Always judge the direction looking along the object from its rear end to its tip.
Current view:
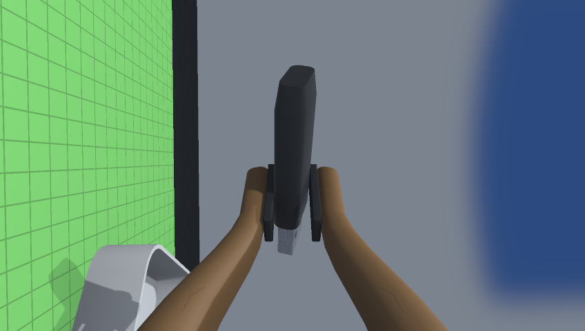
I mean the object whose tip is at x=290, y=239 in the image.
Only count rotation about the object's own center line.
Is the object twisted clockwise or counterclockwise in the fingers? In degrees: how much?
15° clockwise
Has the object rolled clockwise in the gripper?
yes
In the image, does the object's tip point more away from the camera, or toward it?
away
